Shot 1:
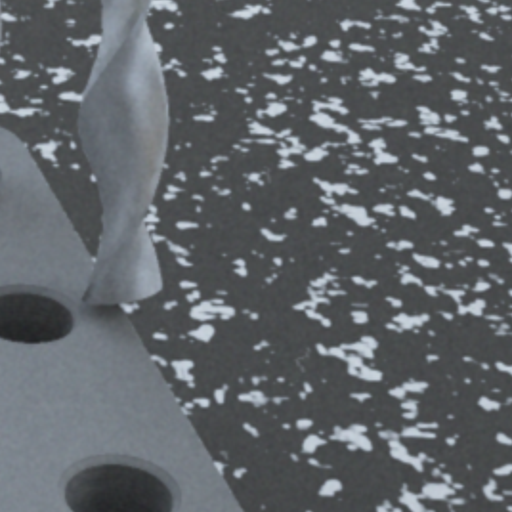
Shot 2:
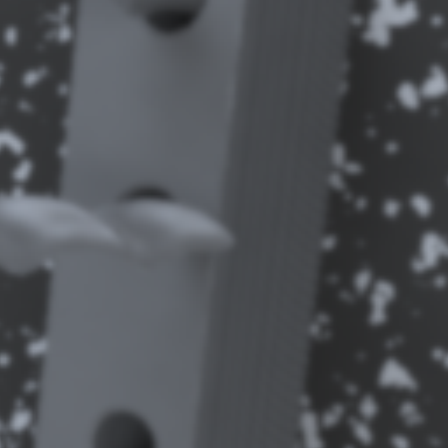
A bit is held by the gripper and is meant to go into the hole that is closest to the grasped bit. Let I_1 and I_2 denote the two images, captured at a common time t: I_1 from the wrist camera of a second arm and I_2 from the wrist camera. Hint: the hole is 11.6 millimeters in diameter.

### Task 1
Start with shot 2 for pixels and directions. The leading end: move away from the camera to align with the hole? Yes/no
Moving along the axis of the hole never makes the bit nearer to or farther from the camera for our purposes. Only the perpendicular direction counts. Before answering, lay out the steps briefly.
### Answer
Shot 2: leading end at [205, 236], hole at [144, 225]
Shot 1: leading end at [121, 291], hole at [26, 313]
Let g be the gap along the axis, d the offset away from shot 2's camera, and s the offset downward in shot 2
s ≈ 1.1 mm
In shot 2 it looks -8.7 mm out along the axis: 0.52 g + 0.85 d = -8.7
In shot 1 it looks 3.5 mm out along the axis: 0.84 g - 0.19 d - 0.5 s = 3.5
Solving: g = 2.2 mm, d = -11.6 mm
So: Yes
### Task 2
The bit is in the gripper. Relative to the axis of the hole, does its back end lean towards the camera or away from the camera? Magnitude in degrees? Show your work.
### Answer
If it were straight, the bit would be seen about 29° from end-on
It's seen about 35° from end-on
Its back end leans 35 - 29 = 6° away from the camera, so its leading end points towards the camera
So: 6° away
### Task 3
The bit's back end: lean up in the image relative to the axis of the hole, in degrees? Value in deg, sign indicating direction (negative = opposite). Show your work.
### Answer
Leading end at [205, 236]
30 mm back along its center line: [69, 235]
If it were straight, that would be at [90, 231]
The difference has a component of 5.2 px down in the image
At about 7.59 px/mm, that's 5.2 / 7.59 = 0.7 mm
Its back end leans asin(0.7 / 30) = 1° that way, so its leading end points up in the image
So: -1
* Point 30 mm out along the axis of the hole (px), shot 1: [46, 83]
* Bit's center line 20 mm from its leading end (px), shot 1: [122, 147]
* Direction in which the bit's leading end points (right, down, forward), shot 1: [0.06, 0.75, 0.66]
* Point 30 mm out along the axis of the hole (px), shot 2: [29, 219]
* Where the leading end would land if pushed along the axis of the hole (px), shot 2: [212, 236]
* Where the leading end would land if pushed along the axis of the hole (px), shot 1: [119, 307]
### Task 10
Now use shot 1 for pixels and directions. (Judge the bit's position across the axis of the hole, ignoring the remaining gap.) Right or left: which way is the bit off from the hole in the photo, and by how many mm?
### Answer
Right, 11.1 mm
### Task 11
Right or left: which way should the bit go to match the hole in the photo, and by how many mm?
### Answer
Left, 11.1 mm
